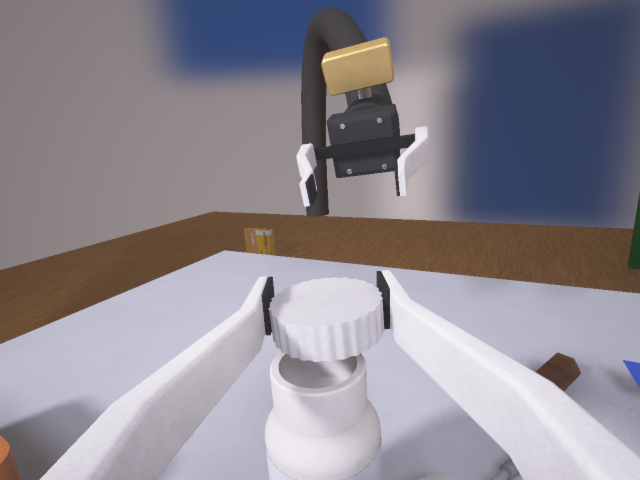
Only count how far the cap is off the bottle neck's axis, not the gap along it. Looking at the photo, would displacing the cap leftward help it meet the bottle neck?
Yes
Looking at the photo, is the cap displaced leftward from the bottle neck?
No
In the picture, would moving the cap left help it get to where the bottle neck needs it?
Yes
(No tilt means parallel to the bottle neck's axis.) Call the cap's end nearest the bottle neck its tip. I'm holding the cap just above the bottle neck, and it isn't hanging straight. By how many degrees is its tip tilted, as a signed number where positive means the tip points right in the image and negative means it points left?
2°
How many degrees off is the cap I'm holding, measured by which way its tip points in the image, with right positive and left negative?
2°
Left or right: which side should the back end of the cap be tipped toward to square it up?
Right
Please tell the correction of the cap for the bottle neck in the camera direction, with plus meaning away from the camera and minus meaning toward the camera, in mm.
-2 mm
